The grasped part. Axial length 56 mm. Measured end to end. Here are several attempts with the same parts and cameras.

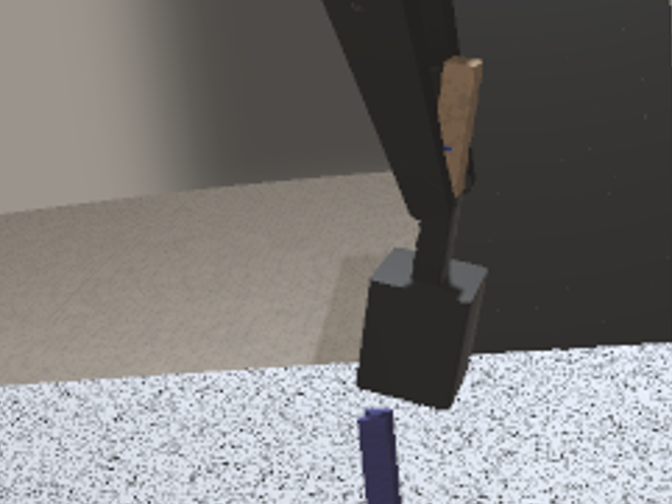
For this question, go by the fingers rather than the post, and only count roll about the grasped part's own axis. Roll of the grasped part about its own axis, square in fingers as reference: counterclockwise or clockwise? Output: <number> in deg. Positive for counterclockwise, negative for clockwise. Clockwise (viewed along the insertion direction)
2

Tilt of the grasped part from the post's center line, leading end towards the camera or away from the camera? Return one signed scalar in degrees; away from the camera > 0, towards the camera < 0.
5

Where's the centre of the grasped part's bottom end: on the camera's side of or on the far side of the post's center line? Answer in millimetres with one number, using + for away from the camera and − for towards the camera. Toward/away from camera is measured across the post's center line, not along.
-2.5
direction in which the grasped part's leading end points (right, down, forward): [-0.11, 0.86, 0.49]

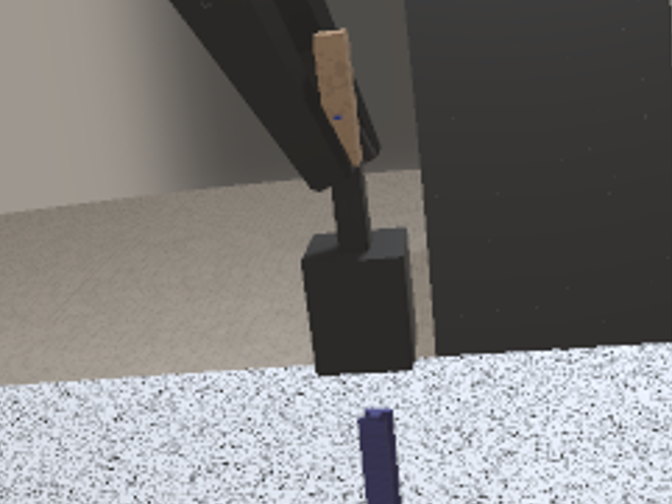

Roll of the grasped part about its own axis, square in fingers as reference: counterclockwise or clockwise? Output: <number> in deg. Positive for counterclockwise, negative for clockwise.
14

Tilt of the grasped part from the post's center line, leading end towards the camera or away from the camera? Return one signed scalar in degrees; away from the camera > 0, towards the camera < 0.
1

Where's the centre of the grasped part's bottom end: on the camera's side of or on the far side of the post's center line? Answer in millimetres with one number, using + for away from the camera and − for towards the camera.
0.1
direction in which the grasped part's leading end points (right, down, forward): [0.12, 0.90, 0.42]

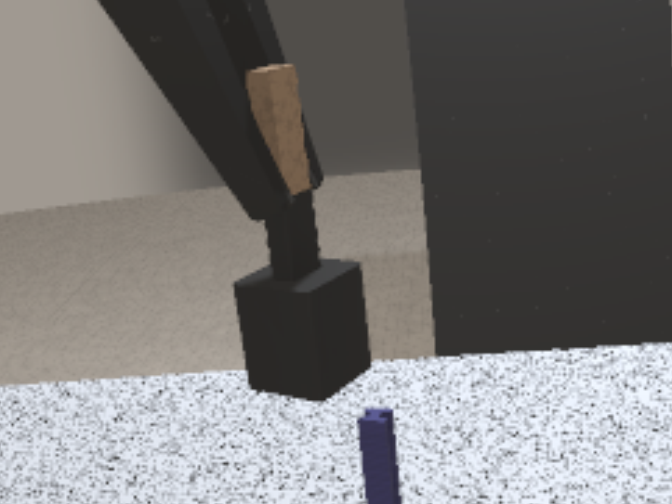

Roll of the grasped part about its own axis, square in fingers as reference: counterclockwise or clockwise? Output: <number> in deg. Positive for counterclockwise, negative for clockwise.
-14

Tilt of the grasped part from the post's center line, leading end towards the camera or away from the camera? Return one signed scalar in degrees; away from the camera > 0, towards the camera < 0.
0

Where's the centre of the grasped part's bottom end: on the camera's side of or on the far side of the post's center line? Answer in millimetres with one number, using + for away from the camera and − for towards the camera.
3.9
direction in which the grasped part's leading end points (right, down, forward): [0.11, 0.91, 0.41]

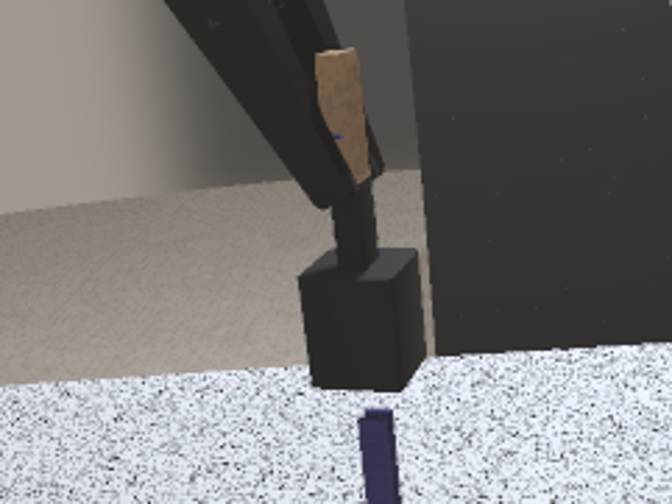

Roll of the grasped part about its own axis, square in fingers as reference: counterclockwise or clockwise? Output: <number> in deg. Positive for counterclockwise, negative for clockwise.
0

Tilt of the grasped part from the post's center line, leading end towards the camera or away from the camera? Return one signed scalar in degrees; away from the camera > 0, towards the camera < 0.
0

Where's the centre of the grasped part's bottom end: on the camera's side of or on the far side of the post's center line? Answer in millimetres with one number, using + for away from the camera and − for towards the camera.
0.0
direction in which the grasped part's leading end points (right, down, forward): [0.11, 0.91, 0.41]

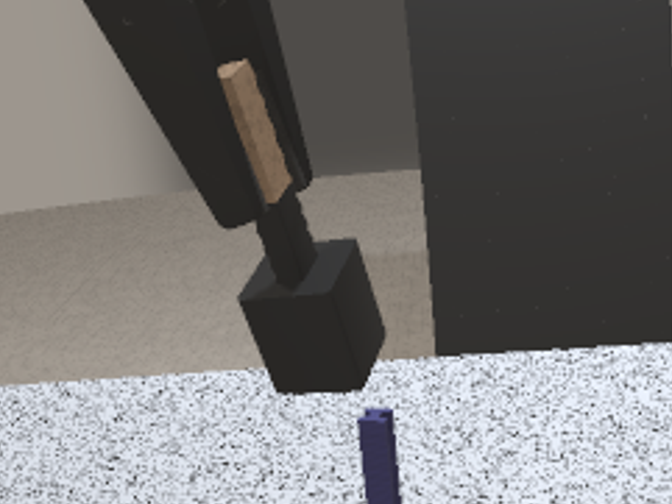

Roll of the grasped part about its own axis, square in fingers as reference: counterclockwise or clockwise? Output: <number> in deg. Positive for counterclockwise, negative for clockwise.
-1

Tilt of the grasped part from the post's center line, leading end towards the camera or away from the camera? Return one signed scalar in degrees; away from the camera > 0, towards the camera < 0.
12

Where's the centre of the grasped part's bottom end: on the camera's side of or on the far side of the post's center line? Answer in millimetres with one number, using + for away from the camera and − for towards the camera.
0.5
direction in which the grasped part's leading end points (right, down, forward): [0.29, 0.77, 0.57]

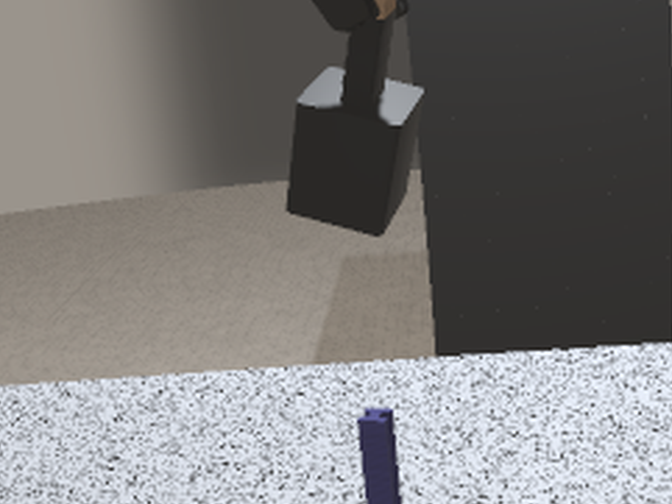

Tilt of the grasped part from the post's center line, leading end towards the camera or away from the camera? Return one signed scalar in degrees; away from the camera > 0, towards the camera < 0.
17

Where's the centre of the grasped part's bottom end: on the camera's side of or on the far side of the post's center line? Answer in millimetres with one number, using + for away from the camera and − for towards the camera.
2.8
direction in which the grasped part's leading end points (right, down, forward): [-0.11, 0.75, 0.66]

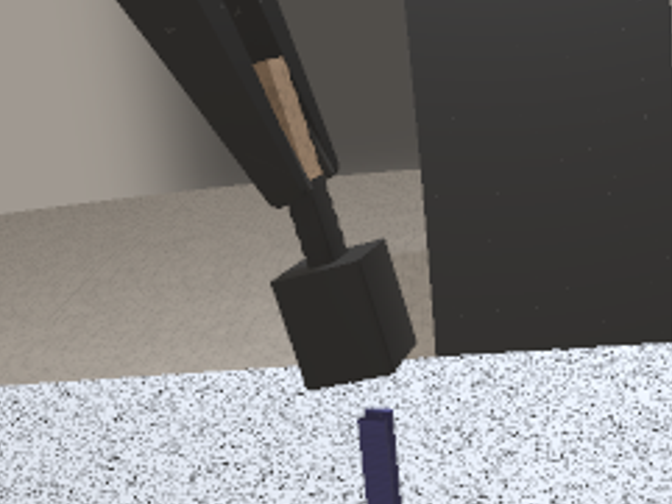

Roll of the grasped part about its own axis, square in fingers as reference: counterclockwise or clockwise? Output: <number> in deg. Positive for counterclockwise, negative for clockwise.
0

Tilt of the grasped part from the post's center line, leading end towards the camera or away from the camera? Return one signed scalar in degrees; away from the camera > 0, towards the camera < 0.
-8

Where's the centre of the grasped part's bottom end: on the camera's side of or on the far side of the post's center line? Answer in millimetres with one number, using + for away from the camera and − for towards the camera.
0.9
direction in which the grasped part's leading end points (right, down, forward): [0.31, 0.91, 0.27]

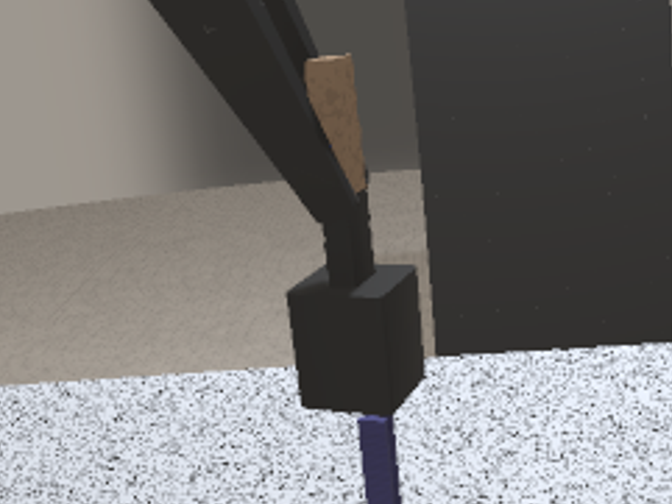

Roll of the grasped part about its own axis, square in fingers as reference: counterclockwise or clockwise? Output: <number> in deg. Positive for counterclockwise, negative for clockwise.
-15

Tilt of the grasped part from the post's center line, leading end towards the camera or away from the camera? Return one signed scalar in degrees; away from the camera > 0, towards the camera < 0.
-1

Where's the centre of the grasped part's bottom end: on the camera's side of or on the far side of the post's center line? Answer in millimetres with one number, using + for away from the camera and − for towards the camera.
-8.0
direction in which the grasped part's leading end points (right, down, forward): [0.11, 0.91, 0.39]
